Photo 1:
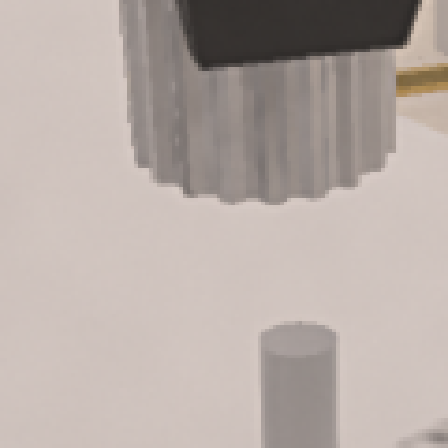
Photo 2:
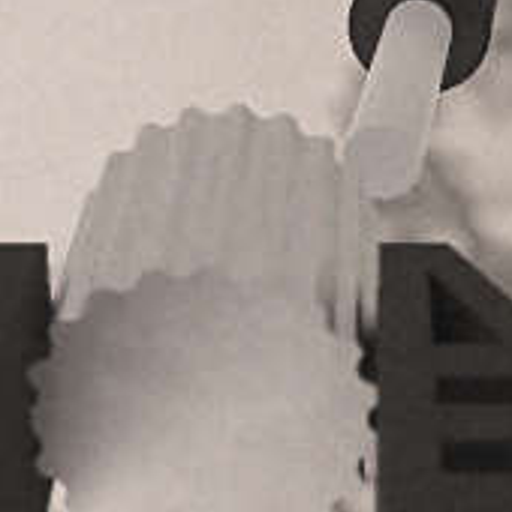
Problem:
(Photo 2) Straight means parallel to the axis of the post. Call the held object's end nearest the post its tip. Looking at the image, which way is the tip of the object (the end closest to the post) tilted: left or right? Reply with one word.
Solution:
left
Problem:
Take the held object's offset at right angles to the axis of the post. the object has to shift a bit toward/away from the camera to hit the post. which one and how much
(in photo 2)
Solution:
toward, 3.1 mm
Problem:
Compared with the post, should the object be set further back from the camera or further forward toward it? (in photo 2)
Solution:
Further forward
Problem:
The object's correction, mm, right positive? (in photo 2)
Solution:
8.3 mm
